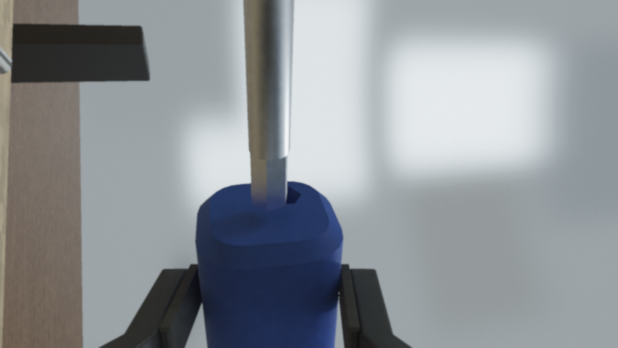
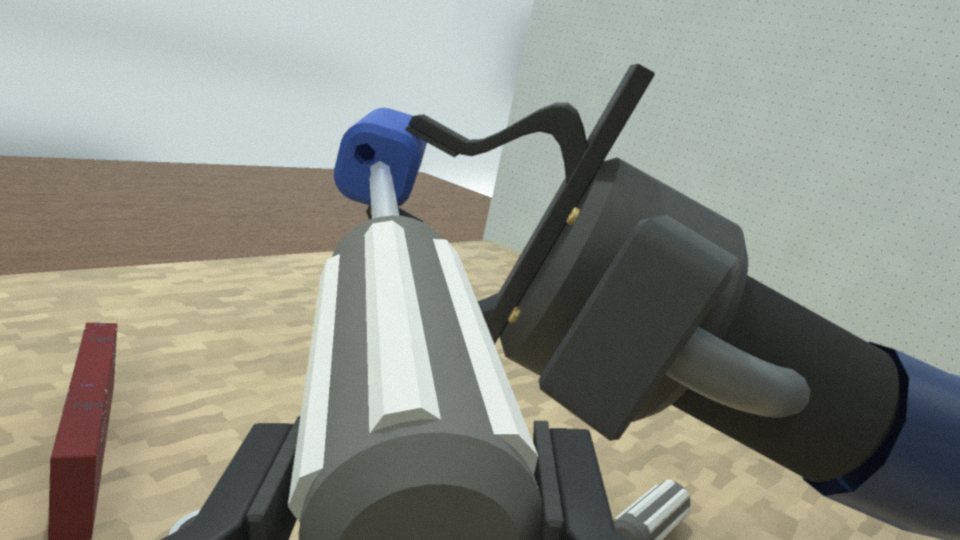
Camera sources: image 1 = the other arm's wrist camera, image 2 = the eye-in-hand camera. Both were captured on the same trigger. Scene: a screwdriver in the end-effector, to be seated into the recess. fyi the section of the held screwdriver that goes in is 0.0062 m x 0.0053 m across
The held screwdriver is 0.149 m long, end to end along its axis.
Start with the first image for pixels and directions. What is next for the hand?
Tilt the screwdriver's rear end 9° further from the camera, pivoting on its tip. Twist it 16° clockwise, as seen from its rear end. Move the screwdriver 2.3 mm to the right and 6.0 mm further from the camera. Then push it straight in.
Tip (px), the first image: (269, 200)
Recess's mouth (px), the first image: (282, 195)
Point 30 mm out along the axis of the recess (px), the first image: (283, 17)
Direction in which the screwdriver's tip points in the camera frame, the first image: [-0.05, 0.80, 0.59]
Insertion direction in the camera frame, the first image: [-0.03, 0.89, 0.46]
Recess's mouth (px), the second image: (364, 154)
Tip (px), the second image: (379, 171)
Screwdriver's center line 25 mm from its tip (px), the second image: (382, 193)
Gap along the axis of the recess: 2.7 mm
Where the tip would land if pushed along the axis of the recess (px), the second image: (381, 169)
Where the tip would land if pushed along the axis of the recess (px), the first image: (269, 214)
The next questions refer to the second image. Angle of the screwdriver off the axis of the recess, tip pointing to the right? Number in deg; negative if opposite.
-8
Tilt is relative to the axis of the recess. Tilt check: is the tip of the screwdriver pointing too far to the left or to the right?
left
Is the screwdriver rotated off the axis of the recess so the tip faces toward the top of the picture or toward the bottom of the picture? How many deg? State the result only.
3° up
